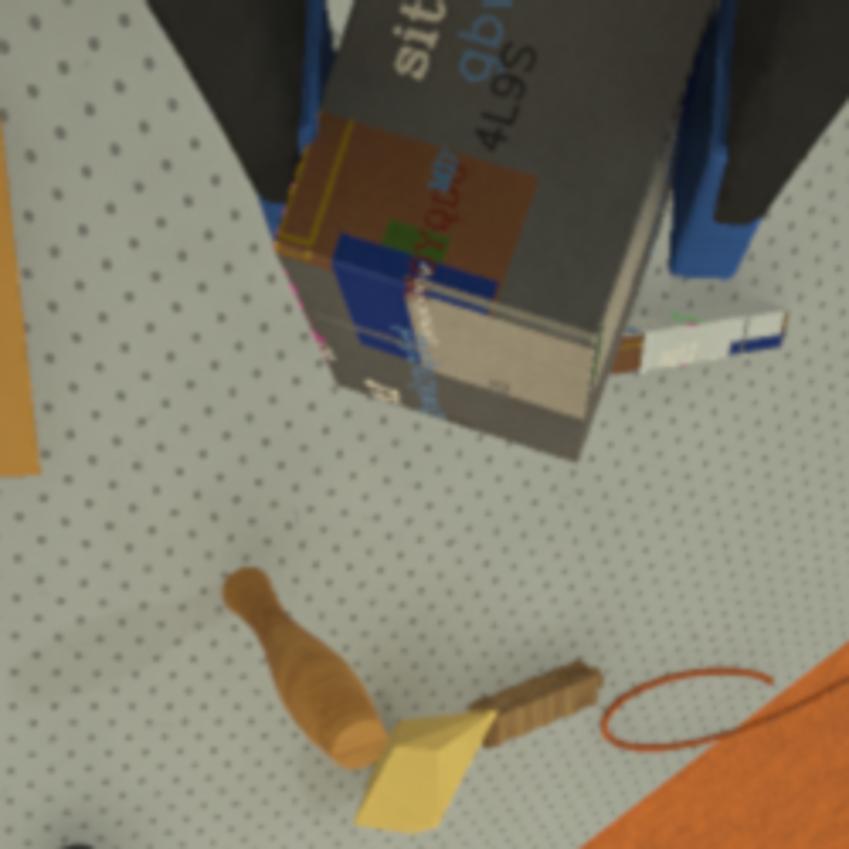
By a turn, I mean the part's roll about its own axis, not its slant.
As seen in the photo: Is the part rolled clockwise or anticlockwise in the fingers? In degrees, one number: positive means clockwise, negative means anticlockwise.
16

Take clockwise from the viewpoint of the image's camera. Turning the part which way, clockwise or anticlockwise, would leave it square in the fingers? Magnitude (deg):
16° anticlockwise

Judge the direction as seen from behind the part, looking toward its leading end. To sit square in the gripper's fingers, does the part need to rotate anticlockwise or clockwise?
anticlockwise

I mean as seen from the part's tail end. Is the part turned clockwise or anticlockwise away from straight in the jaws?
clockwise
